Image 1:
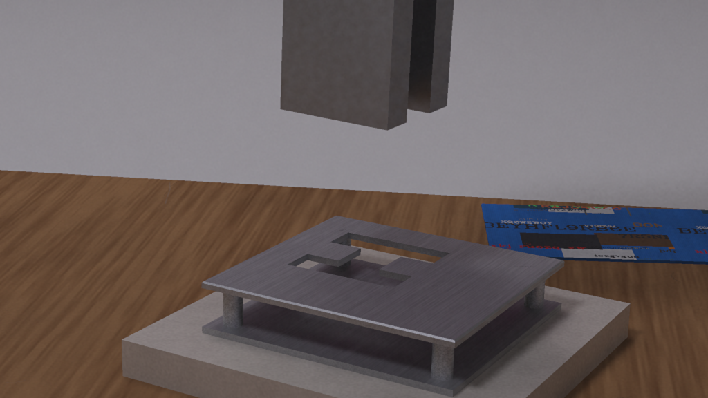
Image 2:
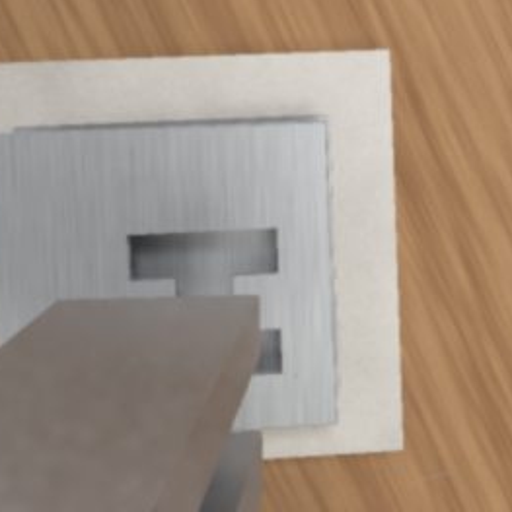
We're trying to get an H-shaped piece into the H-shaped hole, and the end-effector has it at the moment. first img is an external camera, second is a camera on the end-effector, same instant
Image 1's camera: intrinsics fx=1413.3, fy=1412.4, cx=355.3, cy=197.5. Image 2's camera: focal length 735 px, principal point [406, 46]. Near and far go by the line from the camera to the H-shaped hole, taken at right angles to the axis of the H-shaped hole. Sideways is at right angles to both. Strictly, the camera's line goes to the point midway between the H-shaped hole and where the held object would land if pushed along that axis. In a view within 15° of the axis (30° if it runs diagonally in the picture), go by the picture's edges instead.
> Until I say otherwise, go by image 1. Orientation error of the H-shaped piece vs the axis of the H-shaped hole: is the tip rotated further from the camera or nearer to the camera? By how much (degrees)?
further, 1°
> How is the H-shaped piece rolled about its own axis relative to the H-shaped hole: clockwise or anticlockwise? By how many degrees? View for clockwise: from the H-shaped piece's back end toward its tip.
clockwise, 1°
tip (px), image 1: [364, 107]
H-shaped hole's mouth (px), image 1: [369, 258]
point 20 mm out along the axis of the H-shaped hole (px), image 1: [371, 184]
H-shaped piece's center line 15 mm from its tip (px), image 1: [367, 48]
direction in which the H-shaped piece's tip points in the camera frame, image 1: [-0.04, 0.95, 0.31]
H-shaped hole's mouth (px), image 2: [205, 304]
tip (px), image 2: [161, 395]
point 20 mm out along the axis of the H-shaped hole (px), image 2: [180, 346]
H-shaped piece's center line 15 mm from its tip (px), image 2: [126, 451]
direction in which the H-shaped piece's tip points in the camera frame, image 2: [-0.02, -0.02, 1.00]
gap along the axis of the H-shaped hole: 39.7 mm
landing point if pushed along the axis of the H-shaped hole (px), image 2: [215, 301]
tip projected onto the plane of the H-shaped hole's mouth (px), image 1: [361, 257]
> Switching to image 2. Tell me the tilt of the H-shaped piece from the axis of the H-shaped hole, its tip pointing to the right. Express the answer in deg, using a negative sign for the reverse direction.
+1
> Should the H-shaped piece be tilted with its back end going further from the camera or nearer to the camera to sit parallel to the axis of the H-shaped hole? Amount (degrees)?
nearer, 1°
